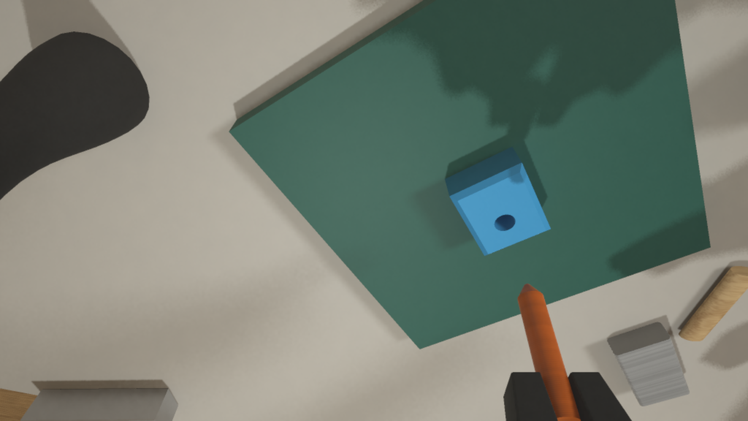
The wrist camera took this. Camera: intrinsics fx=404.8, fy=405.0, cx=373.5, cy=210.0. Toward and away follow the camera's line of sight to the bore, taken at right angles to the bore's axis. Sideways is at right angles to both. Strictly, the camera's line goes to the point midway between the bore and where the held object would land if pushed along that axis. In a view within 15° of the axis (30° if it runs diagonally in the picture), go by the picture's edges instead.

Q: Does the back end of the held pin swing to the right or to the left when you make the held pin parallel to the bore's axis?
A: Right
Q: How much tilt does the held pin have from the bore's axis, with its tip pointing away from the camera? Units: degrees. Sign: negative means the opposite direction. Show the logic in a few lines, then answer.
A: If it were straight, the held pin would be seen about 50° from end-on
It's seen about 57° from end-on
Its back end leans 57 - 50 = 7° further from the camera, so its tip points nearer to the camera
=> -7
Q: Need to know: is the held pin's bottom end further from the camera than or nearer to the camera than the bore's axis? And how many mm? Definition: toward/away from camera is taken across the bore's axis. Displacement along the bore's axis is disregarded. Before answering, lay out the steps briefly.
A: Tip at (526, 285), bore at (504, 222)
Gap along the axis ≈ 30.8 mm
Pushed straight in, it lands at (500, 221)
Its miss has a component of 2.5 px nearer to the camera
Scale that way ≈ 2.12 px/mm
Offset = 2.5 / 2.12 = 1.2 mm
=> 1.2 mm nearer
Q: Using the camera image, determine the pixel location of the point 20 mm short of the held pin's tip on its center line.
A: (544, 349)
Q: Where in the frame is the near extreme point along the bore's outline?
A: (501, 215)
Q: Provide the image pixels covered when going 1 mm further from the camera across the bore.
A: 2.1
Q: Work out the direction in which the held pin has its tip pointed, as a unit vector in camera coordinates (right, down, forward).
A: [0.04, -0.71, 0.70]
